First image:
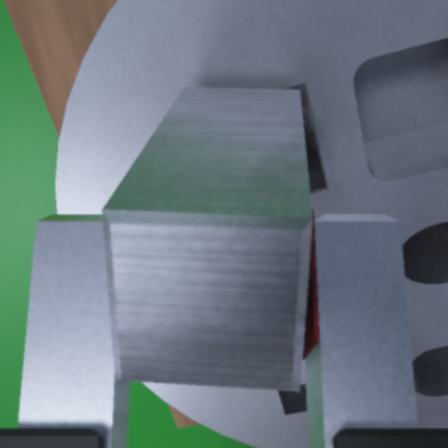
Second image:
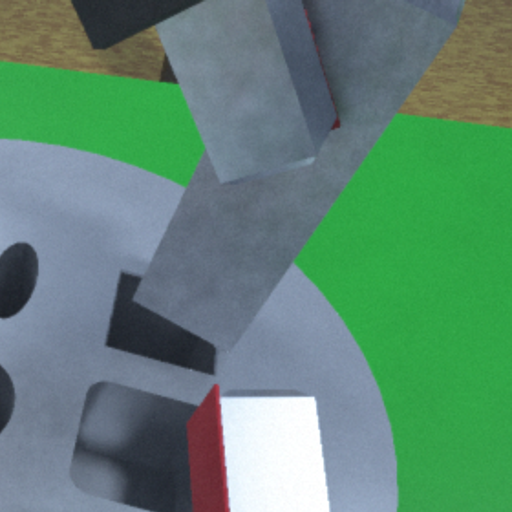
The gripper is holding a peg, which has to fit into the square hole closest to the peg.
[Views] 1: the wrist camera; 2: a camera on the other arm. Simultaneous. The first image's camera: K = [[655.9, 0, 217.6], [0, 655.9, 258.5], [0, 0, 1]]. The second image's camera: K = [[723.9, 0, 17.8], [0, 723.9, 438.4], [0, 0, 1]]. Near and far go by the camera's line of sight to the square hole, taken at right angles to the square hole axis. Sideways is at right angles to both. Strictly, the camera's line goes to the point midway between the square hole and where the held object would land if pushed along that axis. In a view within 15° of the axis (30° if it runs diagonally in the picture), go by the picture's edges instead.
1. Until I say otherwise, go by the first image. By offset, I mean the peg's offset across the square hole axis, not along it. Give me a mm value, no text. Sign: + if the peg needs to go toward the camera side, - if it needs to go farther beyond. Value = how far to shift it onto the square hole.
-4

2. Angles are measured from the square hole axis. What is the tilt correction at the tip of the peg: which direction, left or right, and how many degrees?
Left, 3°

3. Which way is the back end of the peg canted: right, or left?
It's canted left.

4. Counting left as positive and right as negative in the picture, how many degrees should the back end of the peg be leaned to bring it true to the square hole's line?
-3°

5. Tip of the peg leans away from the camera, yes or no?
Yes

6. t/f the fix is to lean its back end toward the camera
false

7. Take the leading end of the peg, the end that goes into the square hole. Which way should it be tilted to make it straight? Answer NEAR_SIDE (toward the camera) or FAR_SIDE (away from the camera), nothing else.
NEAR_SIDE

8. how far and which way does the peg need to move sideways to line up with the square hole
5 mm right

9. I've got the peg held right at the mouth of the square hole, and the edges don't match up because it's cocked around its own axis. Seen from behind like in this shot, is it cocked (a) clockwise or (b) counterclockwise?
a

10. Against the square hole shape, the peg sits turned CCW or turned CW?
CW
